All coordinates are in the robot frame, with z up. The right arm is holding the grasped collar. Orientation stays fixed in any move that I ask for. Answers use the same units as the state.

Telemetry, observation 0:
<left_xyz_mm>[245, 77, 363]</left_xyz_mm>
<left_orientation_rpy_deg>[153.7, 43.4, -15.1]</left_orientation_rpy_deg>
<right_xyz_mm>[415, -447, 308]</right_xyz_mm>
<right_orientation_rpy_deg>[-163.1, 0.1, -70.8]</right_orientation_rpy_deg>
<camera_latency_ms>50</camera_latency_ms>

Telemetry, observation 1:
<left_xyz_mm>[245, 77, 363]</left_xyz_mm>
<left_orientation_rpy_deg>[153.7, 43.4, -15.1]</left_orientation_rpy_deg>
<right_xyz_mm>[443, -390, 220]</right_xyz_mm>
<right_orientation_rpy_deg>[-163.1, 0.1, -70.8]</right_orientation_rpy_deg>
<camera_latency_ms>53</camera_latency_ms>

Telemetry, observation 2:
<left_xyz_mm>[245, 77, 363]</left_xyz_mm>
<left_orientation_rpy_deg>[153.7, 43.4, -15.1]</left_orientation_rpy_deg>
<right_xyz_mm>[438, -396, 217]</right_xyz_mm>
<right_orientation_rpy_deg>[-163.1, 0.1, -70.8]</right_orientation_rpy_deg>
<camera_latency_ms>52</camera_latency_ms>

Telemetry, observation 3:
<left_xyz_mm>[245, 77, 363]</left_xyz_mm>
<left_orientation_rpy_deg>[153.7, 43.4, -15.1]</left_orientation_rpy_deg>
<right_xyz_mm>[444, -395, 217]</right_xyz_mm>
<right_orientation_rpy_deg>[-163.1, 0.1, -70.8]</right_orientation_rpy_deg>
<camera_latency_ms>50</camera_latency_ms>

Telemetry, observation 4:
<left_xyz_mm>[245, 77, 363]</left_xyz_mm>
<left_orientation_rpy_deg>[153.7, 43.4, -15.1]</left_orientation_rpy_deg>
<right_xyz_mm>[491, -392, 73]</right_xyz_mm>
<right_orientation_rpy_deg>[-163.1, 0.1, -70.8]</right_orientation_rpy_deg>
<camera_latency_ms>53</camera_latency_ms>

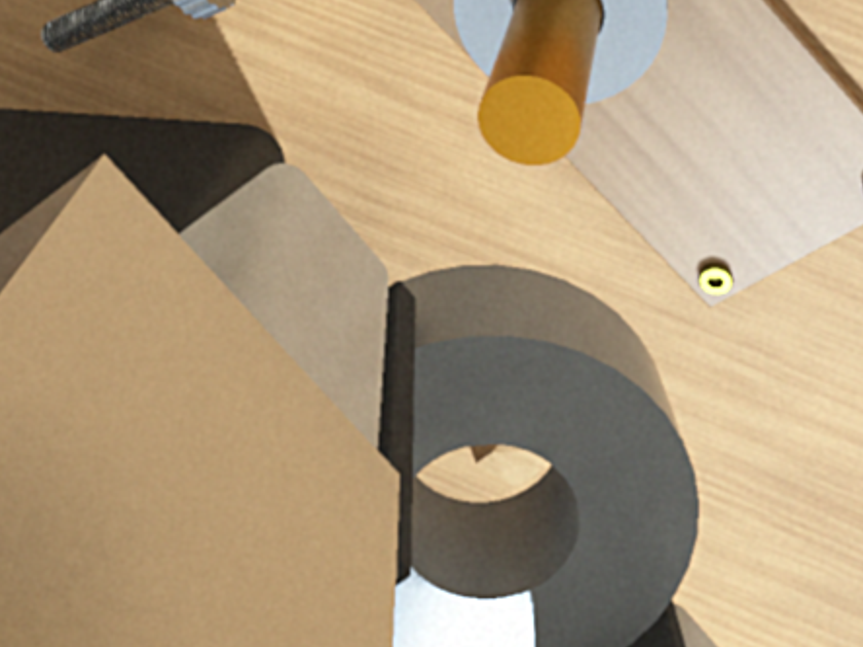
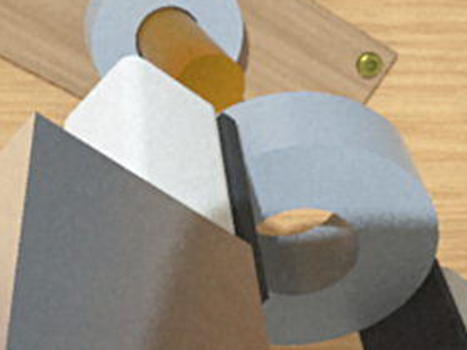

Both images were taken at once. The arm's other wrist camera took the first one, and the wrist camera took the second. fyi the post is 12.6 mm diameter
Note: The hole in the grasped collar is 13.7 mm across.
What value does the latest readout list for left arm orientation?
[153.7, 43.4, -15.1]
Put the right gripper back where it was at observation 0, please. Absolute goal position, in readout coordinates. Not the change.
[415, -447, 308]
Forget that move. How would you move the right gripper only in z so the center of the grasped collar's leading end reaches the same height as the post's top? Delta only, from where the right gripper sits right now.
[0, 0, -45]
